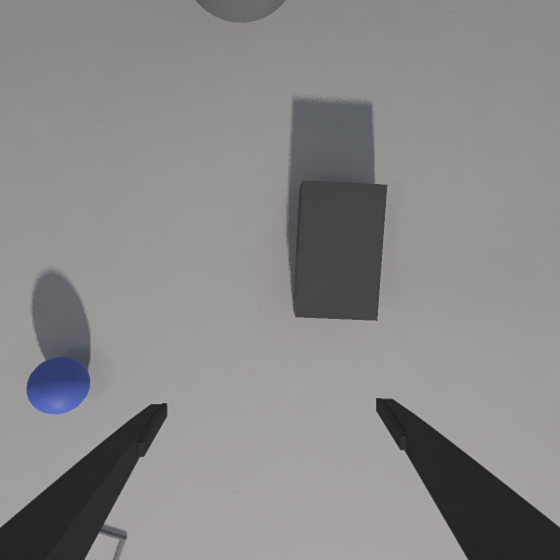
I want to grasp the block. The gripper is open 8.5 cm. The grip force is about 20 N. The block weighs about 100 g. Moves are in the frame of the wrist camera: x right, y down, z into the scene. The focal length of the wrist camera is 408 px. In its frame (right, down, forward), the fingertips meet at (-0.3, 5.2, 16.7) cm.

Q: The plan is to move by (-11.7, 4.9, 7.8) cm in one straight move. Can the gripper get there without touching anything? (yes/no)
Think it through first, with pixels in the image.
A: Path of the gripper's tip: (272, 406) to (80, 447)
Height above the table: 11.0 cm to 3.4 cm
Nothing is in the way.
Answer: yes
